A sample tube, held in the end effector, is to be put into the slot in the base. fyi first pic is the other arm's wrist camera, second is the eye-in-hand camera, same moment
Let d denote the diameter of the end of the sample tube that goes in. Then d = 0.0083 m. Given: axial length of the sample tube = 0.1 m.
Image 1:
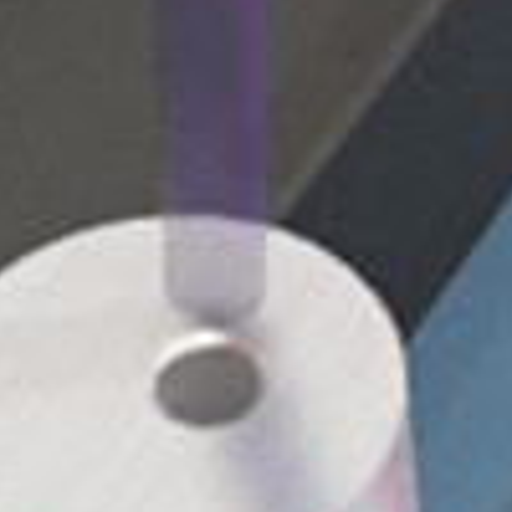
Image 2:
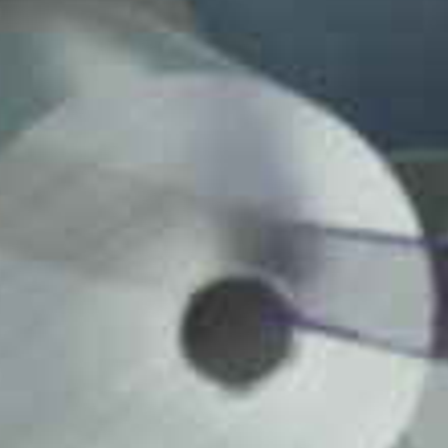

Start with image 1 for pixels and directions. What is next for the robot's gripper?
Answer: Tilt the sample tube's tail end 6° left and 10° closer to the camera, pivoting on its tip. Shift the sample tube 1.8 mm left and 6.0 mm closer to the camera. Then slide it straight in.
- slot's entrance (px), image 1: (207, 379)
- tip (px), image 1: (216, 296)
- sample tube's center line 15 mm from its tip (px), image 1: (212, 142)
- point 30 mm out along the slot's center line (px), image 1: (161, 111)
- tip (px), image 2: (294, 274)
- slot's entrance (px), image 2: (239, 333)
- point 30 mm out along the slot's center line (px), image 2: (346, 437)
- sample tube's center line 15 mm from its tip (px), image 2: (379, 289)
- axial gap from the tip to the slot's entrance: 3.1 mm
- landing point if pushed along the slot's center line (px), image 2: (284, 266)
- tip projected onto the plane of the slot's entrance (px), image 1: (220, 322)
